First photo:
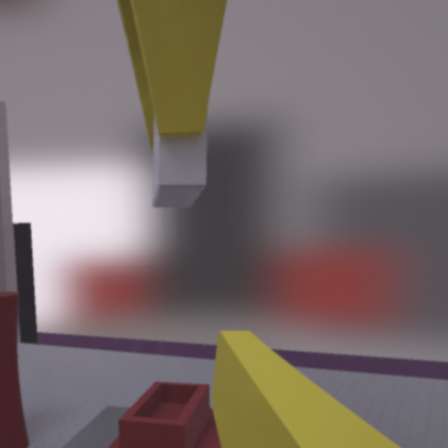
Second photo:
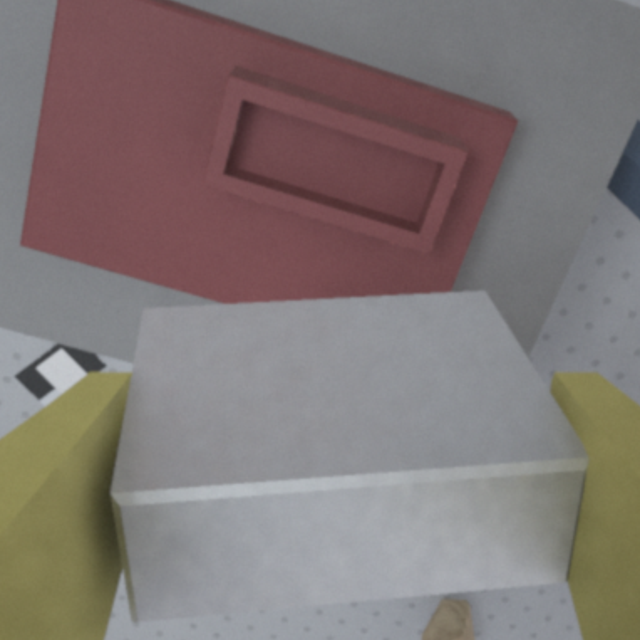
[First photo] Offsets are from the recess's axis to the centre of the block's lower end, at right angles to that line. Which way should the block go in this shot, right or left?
It should go left.
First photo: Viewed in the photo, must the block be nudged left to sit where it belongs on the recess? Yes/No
Yes
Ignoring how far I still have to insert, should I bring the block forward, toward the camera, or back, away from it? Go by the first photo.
I should bring it back.
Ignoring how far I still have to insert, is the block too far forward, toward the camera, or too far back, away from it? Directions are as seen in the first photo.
It's too far forward.
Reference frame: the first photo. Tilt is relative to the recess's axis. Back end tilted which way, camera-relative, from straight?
Away from the camera.
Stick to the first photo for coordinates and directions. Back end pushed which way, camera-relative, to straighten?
Toward the camera.
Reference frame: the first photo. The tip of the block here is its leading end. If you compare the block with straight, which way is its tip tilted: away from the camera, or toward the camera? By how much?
Toward the camera, 7.5 degrees
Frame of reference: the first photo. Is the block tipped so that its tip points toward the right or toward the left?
Its tip points toward the left.
